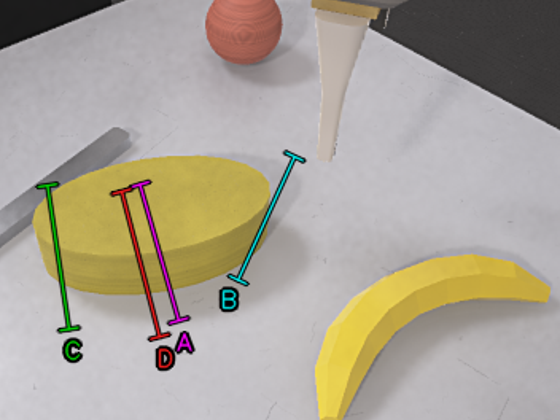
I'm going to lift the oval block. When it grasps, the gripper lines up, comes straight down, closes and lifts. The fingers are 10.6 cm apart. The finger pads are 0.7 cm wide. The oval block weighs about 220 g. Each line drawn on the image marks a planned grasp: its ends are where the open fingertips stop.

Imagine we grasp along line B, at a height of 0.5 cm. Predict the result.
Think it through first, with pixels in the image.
Open fingertips: (238, 280) and (294, 156)
Way in: clear.
The fingers overlap it by 2.8 cm from their tips.
They only catch its edge, so the first finger pushes it aside.
Answer: A finger catches its edge, and pushes it aside.
